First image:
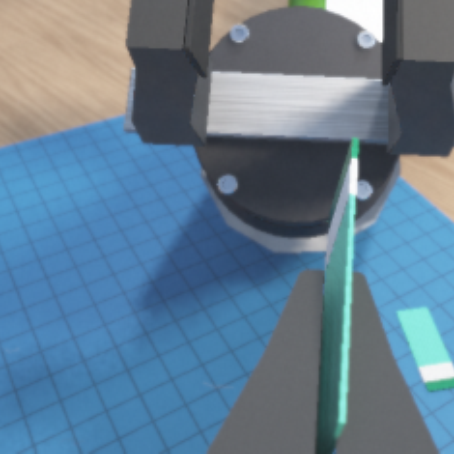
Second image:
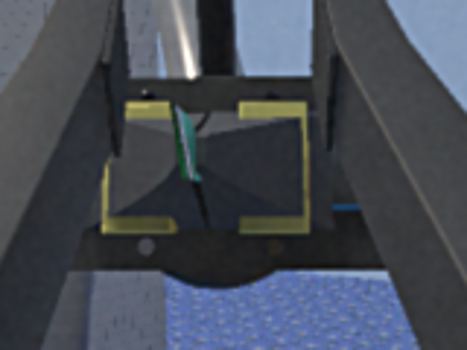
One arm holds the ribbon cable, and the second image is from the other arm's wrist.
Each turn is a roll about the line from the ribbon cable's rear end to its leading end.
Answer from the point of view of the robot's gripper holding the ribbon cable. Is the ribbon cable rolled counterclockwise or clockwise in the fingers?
clockwise
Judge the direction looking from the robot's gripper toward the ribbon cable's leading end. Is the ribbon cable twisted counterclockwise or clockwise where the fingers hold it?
clockwise
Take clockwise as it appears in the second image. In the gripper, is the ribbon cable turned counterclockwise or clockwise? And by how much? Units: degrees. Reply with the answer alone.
counterclockwise, 11°
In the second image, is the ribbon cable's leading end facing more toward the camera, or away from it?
toward
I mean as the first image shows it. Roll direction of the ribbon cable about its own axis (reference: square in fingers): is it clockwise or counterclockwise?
clockwise
